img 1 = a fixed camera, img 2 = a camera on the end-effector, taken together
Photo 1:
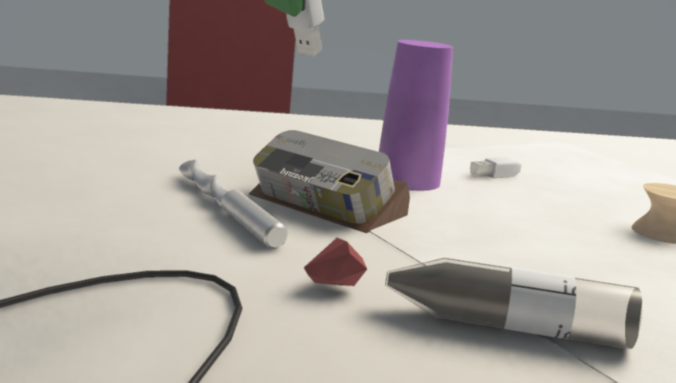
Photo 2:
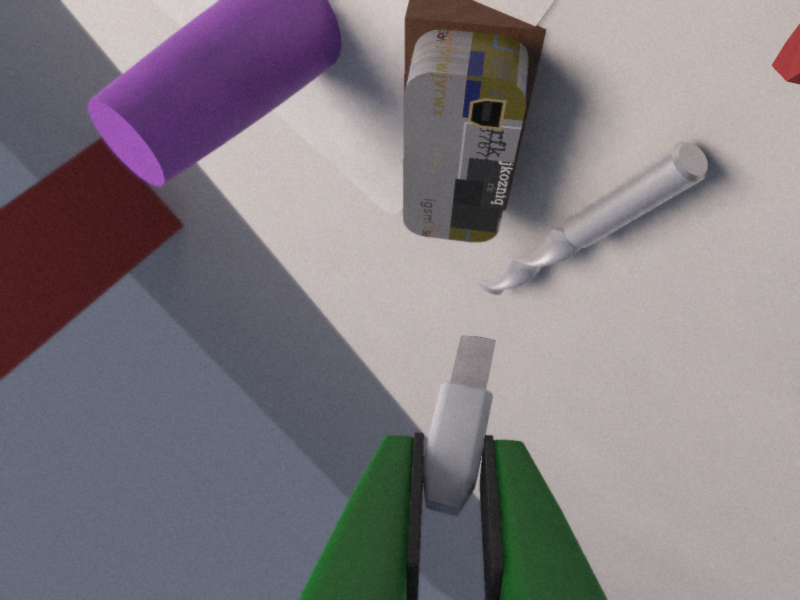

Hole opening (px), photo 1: [349, 178]
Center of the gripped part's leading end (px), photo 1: [311, 51]
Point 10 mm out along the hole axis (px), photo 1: [345, 162]
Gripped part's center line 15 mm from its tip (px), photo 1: [305, 16]
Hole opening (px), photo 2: [486, 113]
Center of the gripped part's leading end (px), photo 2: [477, 344]
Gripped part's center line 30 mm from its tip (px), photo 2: [447, 483]
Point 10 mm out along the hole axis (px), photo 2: [483, 139]
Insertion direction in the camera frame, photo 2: [0.15, -0.84, 0.53]
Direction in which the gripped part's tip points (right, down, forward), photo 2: [0.25, -0.83, 0.49]
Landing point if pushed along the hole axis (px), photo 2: [498, 119]
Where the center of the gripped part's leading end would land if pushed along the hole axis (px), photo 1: [343, 182]
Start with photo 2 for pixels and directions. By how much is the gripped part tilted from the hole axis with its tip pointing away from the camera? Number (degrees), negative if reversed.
-1
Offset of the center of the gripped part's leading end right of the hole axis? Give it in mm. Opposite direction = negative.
3.4
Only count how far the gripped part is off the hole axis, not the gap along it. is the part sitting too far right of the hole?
yes
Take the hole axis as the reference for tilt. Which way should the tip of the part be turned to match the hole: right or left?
Left
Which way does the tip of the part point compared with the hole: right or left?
Right
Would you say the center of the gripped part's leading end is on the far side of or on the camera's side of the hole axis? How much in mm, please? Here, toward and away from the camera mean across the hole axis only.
Far side, 1.6 mm
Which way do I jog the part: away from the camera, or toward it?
toward
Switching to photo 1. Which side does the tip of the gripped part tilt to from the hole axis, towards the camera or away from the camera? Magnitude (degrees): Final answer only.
Towards, 5 degrees
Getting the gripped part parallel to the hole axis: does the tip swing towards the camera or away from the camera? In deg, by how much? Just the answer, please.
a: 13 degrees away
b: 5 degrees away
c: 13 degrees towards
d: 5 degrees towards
b
